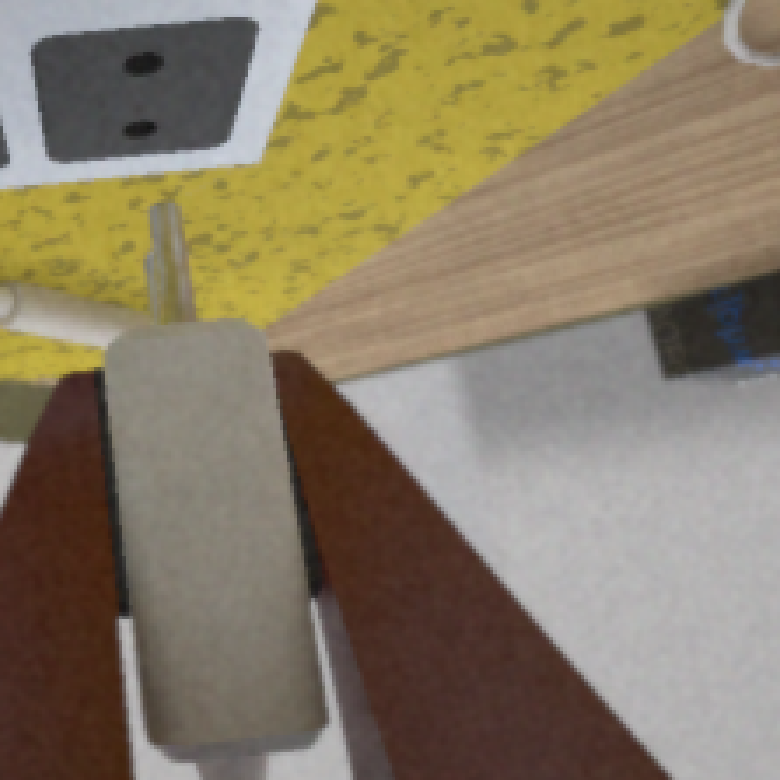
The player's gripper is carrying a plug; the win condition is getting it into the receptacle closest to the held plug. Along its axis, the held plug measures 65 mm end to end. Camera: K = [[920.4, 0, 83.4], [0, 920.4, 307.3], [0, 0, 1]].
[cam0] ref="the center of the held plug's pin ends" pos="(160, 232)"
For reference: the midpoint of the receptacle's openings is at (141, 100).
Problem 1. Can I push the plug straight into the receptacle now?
Yes. It's lined up and straight, so guide it straight in.

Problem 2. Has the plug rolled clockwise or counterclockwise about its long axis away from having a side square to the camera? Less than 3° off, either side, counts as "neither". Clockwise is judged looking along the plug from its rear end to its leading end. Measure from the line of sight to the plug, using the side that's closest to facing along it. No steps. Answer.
Clockwise

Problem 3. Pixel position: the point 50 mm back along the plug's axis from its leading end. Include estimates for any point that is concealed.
(211, 606)

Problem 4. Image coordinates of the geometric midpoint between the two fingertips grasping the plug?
(179, 370)

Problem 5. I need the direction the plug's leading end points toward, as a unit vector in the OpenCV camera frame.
[-0.10, -0.95, 0.28]

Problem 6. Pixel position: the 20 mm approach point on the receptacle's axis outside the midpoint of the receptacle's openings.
(157, 227)

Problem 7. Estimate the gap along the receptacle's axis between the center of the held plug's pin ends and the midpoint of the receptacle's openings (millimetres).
20.9 mm

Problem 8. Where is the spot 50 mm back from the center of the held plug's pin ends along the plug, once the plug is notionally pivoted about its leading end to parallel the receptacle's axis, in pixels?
(208, 606)

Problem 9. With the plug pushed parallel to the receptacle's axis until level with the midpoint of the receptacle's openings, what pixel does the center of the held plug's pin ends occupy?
(143, 100)
